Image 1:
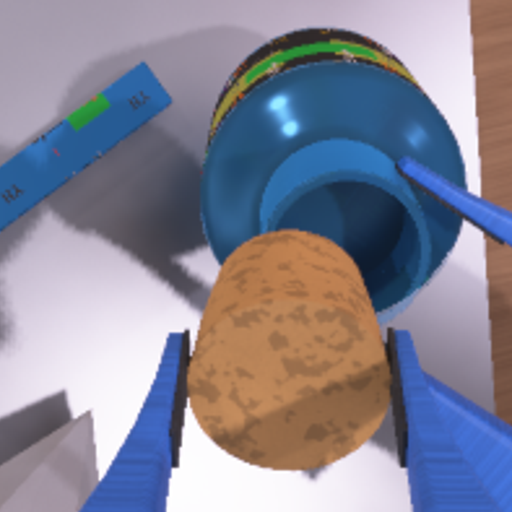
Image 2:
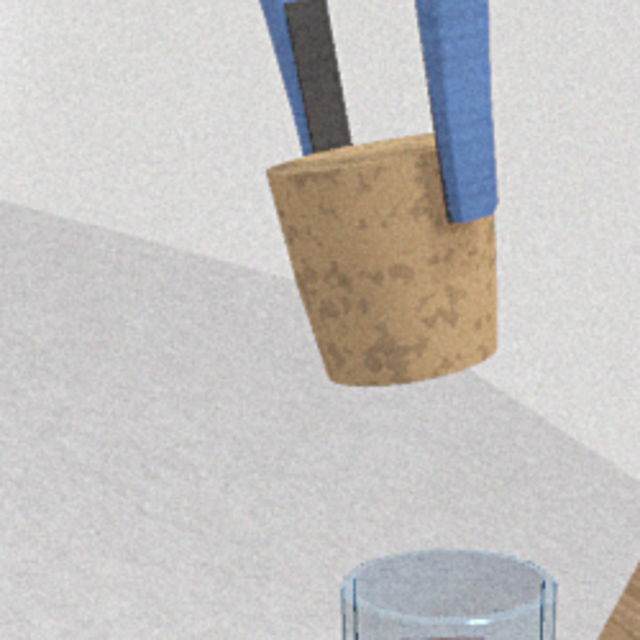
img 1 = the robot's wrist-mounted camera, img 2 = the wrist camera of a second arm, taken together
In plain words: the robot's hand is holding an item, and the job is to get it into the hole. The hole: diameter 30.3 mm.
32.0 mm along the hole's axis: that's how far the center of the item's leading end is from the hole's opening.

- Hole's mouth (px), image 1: (345, 254)
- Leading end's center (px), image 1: (288, 298)
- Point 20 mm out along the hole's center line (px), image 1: (352, 286)
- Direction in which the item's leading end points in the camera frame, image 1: [0.04, -0.55, 0.84]
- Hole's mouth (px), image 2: (448, 582)
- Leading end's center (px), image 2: (412, 359)
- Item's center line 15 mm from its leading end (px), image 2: (394, 257)
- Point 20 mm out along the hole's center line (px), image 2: (448, 455)
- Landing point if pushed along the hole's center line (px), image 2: (415, 559)
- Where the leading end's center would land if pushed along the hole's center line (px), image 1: (285, 246)

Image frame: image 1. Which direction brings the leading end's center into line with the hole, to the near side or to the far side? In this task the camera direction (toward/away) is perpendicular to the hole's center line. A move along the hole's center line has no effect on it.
Far side

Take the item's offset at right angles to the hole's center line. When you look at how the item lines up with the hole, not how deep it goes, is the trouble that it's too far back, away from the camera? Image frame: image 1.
No

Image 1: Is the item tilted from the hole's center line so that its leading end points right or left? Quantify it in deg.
2.8° right

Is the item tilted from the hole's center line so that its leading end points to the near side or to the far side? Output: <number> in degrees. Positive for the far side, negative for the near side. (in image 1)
-9.5

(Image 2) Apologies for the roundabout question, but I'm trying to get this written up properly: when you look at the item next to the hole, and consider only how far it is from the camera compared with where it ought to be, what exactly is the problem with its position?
It's too far from the camera

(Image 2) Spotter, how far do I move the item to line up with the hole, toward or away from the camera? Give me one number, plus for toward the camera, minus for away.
+11 mm
